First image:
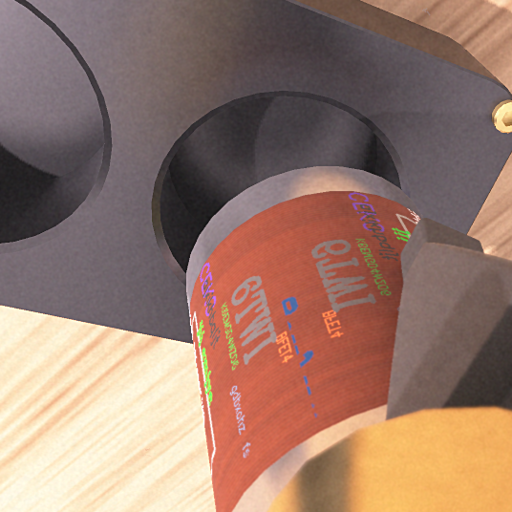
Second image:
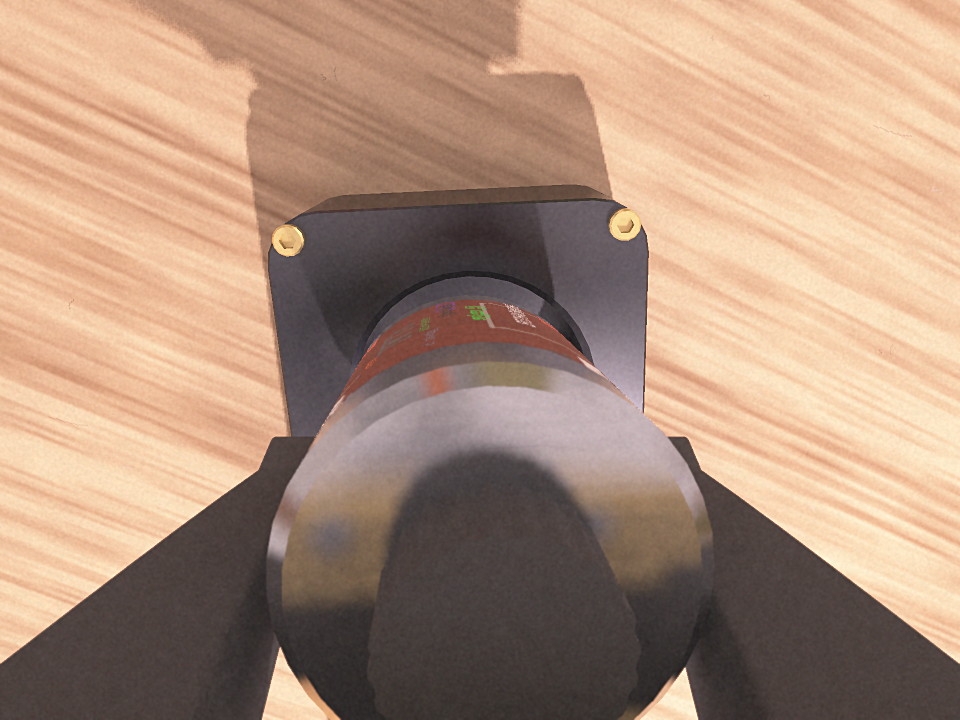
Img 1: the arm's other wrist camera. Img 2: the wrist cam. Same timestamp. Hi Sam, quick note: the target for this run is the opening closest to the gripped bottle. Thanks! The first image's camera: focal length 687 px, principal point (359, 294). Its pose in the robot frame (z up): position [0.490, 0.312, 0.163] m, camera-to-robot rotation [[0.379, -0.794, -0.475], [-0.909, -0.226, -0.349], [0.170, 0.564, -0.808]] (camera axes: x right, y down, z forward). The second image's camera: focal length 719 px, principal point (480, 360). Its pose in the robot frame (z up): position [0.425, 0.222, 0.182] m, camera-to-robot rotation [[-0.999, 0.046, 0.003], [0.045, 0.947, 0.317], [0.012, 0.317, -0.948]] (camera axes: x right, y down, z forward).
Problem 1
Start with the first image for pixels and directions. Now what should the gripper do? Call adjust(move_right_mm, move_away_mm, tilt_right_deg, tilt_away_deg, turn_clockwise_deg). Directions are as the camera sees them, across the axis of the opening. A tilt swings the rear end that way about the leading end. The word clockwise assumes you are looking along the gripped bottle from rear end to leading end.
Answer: adjust(-3.1, -1.2, -5, -6, 0)
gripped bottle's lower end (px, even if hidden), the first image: (310, 270)
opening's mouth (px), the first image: (285, 218)
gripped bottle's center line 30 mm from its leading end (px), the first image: (352, 383)
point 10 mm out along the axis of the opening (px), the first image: (289, 241)
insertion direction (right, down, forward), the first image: [-0.17, -0.56, 0.81]
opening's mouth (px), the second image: (473, 392)
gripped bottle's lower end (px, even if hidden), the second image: (470, 414)
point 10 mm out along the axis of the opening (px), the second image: (473, 409)
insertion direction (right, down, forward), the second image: [-0.01, -0.32, 0.95]
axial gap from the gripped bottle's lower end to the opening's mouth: 20.0 mm
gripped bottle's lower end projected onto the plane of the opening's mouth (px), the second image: (470, 378)
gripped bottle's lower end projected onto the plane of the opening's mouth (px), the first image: (300, 220)
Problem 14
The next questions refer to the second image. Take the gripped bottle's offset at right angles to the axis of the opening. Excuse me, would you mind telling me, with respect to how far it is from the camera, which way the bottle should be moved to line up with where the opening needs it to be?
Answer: Farther from the camera
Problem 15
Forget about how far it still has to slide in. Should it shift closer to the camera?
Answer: No
